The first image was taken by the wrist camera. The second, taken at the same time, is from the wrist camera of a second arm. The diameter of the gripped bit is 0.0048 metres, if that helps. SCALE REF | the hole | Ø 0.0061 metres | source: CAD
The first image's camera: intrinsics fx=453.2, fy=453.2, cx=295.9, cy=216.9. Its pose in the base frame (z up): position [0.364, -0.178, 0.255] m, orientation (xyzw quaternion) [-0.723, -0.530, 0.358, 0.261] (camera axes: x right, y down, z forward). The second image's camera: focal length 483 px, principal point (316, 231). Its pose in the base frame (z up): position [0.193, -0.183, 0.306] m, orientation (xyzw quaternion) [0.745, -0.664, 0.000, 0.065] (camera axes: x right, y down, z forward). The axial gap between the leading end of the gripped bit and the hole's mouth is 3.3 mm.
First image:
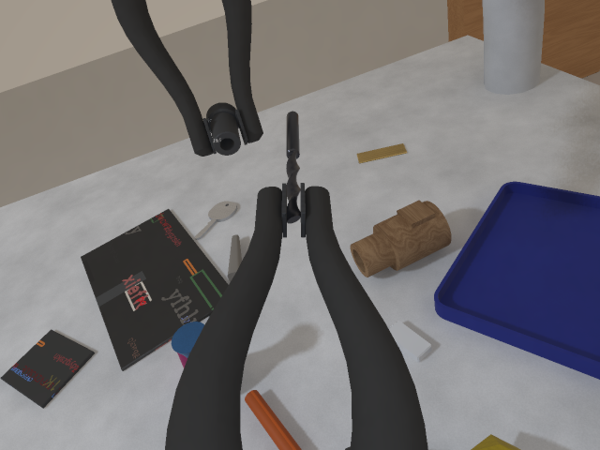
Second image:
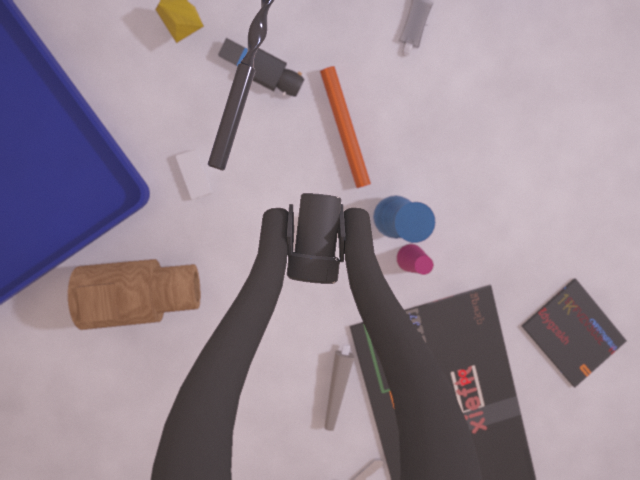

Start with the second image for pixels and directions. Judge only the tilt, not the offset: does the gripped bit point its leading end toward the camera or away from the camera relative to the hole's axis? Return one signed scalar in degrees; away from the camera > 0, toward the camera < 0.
3

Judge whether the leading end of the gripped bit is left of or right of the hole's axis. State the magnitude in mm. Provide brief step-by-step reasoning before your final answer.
Leading end at (215, 168), hole at (321, 195)
Gap along the axis ≈ 3.3 mm
Pushed straight in, it lands at (214, 181)
Its miss has a component of 107.8 px left
Scale that way ≈ 3.69 px/mm
Offset = 107.8 / 3.69 = 29.2 mm
Answer: 29.2 mm left

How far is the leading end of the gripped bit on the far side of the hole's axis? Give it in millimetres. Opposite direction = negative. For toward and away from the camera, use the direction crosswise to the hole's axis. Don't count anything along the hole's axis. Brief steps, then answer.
The second image: leading end at (215, 168), hole at (321, 195)
The first image: leading end at (292, 116), hole at (227, 144)
Let g be the gap along the axis, d the offset away from the second image's camera, and s the offset to the right in the second image
s ≈ -29.2 mm
In the second image it looks 4.0 mm out along the axis: 1.0 g - 0.09 d - 0.01 s = 4.0
In the first image it looks -7.2 mm out along the axis: 0.53 g + 0.83 d + 0.16 s = -7.2
Solving: g = 3.2 mm, d = -5.1 mm
Answer: -5.1

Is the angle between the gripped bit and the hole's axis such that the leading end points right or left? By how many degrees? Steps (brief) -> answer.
Leading end at (215, 168)
30 mm back along its center line: (249, 59)
If it were straight, that would be at (228, 56)
The difference has a component of 21.7 px right
At about 3.85 px/mm, that's 21.7 / 3.85 = 5.6 mm
Its rear end leans asin(5.6 / 30) = 11° that way, so its leading end points left
Answer: 11° left
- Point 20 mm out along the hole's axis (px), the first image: (232, 172)
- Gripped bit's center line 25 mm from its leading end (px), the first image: (292, 150)
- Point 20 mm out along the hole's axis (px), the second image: (329, 125)
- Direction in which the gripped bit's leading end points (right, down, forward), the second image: [-0.30, 0.95, 0.02]
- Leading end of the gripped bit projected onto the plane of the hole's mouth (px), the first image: (290, 112)

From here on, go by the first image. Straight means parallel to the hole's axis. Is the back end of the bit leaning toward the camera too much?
Yes
